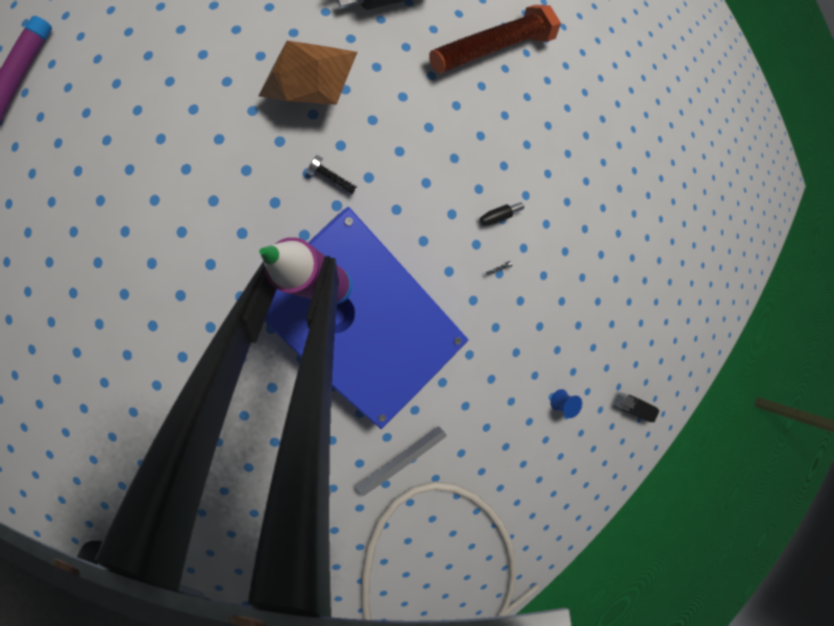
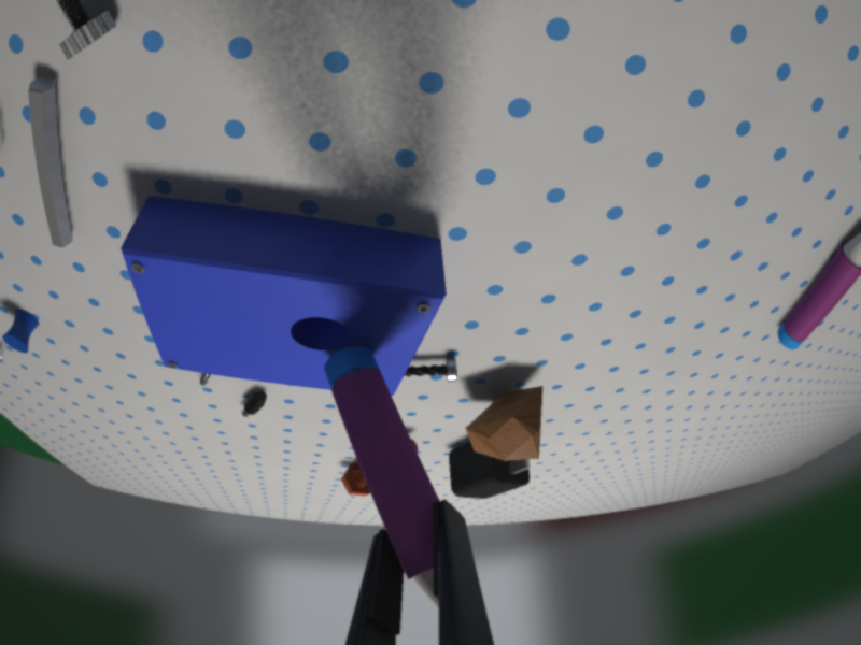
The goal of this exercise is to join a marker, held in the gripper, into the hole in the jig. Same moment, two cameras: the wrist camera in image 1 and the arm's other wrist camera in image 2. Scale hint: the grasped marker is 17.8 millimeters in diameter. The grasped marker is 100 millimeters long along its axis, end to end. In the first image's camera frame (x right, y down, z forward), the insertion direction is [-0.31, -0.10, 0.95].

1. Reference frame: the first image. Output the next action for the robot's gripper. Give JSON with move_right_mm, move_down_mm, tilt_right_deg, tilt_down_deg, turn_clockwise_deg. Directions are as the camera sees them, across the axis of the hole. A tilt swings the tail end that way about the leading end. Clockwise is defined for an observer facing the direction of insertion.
{"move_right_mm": 0.4, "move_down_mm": 14.1, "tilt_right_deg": 18, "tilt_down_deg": 10, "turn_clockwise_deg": 0}

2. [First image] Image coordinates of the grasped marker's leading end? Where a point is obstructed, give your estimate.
(335, 285)

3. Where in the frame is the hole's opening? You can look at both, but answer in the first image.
(335, 313)

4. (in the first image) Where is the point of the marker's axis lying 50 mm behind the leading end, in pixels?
(309, 273)

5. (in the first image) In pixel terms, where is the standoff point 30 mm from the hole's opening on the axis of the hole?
(344, 324)

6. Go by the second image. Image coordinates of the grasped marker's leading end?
(347, 360)

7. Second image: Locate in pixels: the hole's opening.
(320, 334)

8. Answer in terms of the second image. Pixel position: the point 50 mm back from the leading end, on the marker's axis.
(403, 493)

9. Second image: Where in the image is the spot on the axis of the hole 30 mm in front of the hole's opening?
(312, 419)

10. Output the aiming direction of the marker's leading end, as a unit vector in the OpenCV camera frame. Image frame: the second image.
[-0.41, -0.72, 0.56]

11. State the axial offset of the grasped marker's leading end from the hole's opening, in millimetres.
3.0 mm

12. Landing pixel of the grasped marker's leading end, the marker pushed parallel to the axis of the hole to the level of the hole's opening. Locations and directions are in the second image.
(348, 352)

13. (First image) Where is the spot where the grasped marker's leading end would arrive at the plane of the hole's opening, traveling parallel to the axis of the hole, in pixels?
(334, 285)
